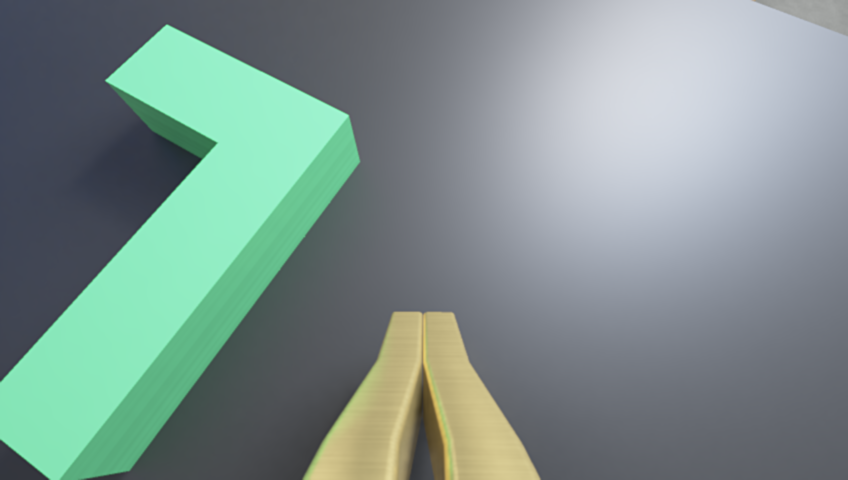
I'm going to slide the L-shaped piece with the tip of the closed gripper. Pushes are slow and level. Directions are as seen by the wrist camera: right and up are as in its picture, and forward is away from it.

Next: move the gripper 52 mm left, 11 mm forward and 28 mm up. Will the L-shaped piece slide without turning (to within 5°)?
Yes.

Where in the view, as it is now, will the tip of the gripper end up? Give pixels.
[226, 226]

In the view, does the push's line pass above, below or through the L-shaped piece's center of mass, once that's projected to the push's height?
Through it

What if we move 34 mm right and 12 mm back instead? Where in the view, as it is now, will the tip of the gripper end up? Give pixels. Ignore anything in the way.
[584, 355]

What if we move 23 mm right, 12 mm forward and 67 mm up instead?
[506, 80]
